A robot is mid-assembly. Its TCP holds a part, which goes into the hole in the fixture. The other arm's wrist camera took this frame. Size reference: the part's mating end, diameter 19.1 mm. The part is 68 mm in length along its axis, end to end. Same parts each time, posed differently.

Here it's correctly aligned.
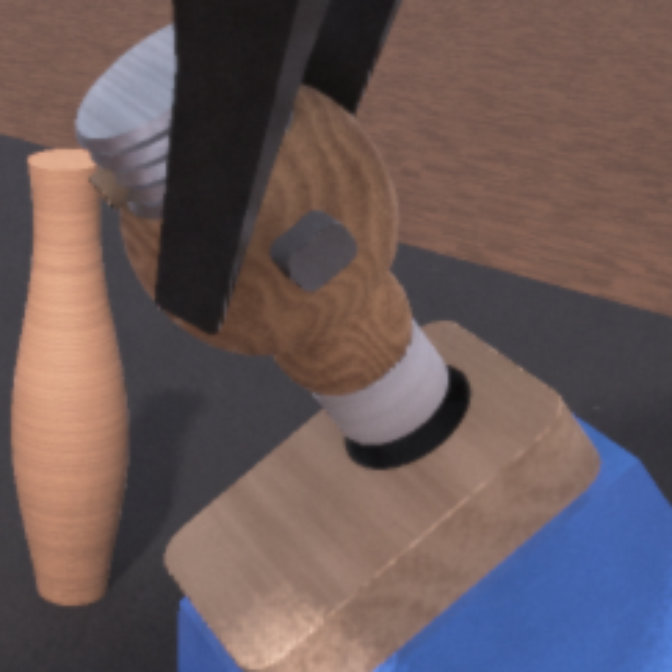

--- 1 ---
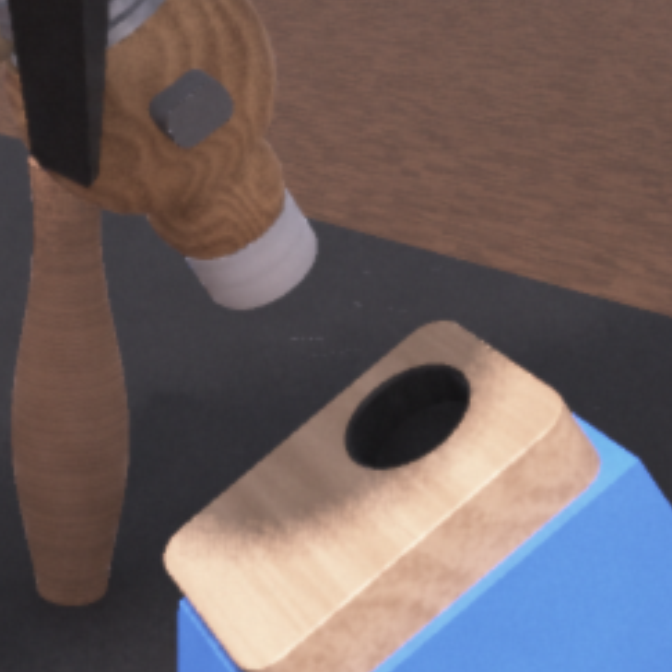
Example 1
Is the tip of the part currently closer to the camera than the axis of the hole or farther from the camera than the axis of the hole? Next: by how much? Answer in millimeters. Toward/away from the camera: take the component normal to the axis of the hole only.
farther, 15.7 mm
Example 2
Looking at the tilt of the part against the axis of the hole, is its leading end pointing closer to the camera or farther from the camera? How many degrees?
farther, 3.9°
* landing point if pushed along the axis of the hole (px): (351,383)

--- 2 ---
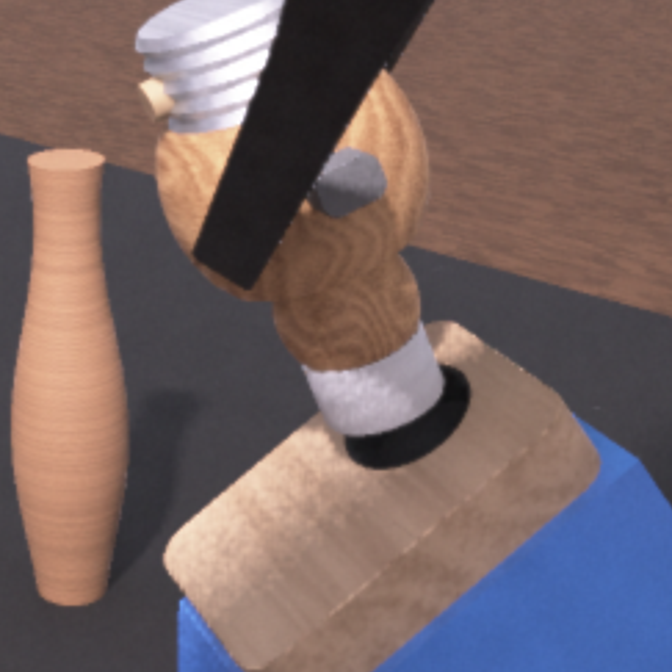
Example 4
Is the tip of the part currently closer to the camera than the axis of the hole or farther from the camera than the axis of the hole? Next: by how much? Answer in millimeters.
closer, 2.3 mm
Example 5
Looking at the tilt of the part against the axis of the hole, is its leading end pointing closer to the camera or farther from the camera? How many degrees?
closer, 9.5°
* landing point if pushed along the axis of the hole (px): (404,428)

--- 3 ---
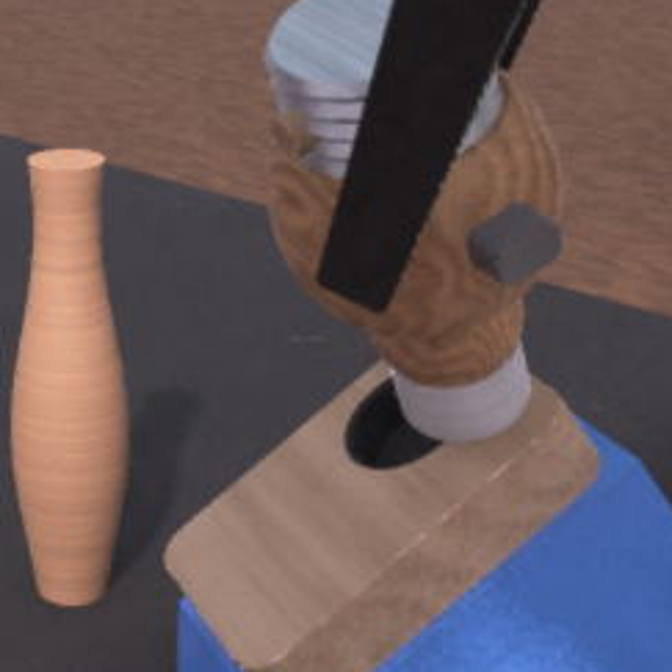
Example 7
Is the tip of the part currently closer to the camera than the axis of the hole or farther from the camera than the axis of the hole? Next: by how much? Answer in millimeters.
closer, 9.2 mm
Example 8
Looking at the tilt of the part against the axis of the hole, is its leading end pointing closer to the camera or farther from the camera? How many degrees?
farther, 9.5°
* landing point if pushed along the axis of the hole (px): (476,412)

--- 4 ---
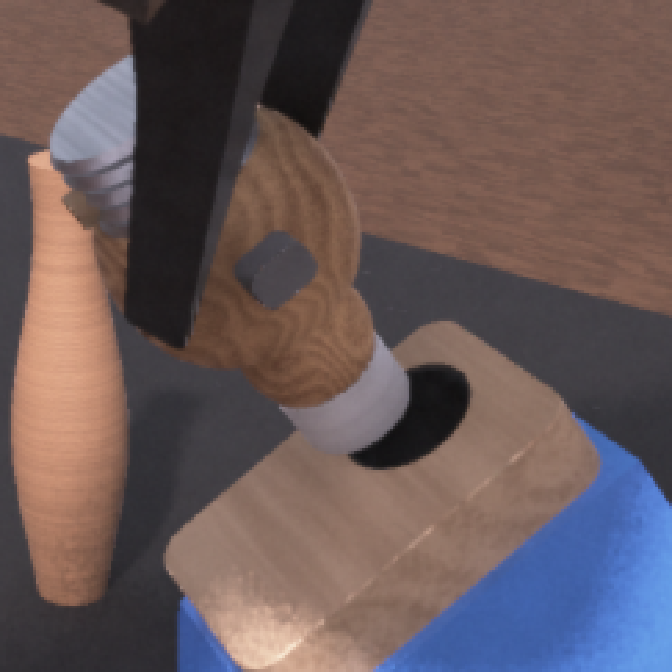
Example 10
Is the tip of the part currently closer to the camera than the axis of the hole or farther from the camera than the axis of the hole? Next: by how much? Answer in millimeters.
farther, 8.1 mm
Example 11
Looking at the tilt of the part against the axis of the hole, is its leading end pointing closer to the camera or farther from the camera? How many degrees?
0.0°
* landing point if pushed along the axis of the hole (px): (359,411)

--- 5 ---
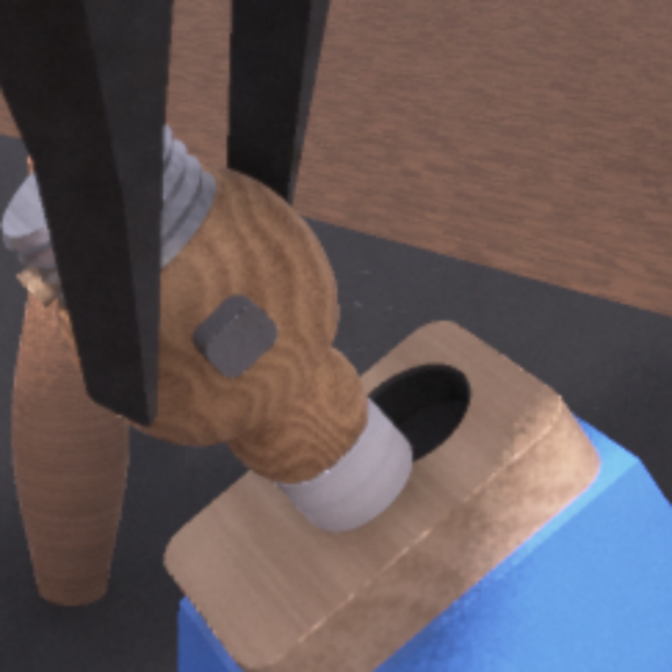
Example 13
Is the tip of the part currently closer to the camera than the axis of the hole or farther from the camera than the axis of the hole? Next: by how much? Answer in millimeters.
closer, 9.2 mm
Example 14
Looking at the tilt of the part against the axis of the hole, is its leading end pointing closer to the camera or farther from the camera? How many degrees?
closer, 5.7°
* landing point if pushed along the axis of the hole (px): (366,490)

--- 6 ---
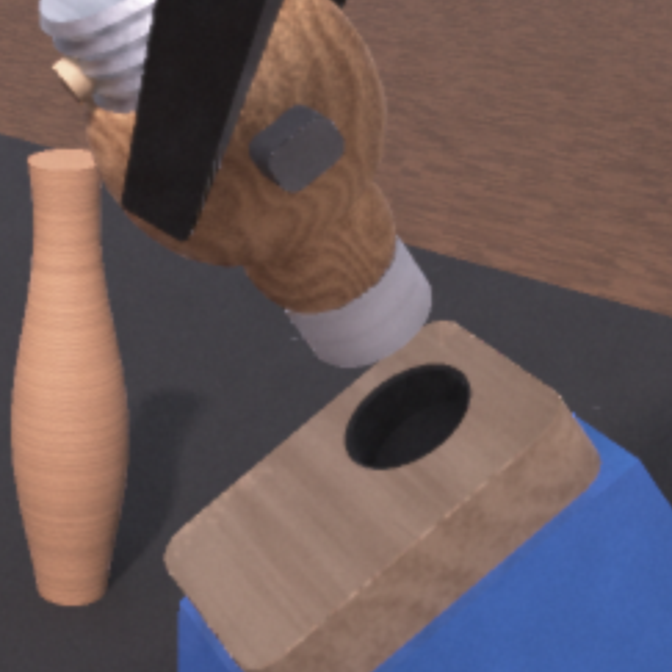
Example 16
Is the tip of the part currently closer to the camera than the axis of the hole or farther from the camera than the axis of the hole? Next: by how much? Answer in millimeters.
closer, 11.2 mm
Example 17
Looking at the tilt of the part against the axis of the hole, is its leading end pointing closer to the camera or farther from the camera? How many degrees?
farther, 1.8°
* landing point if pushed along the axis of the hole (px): (457,435)

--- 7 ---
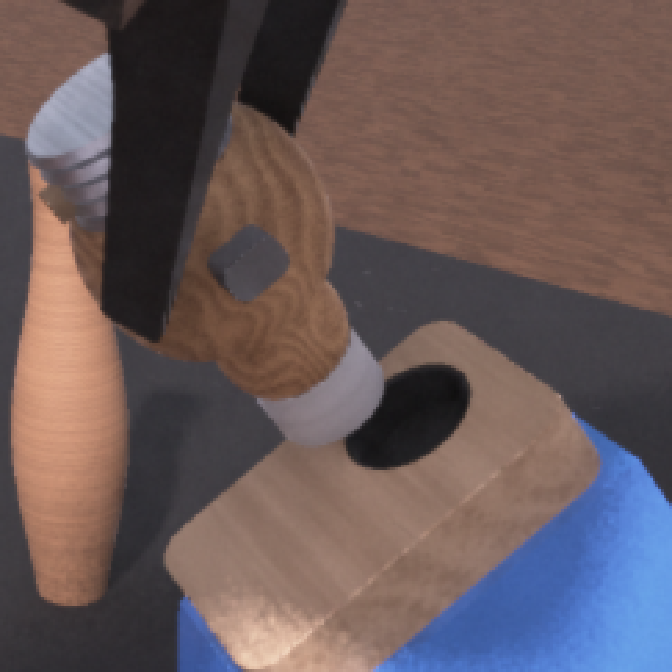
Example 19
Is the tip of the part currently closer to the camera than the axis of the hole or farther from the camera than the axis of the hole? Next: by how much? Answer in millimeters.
farther, 12.1 mm
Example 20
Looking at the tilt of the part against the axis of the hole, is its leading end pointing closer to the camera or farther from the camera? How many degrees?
0.0°
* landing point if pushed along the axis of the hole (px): (338,409)
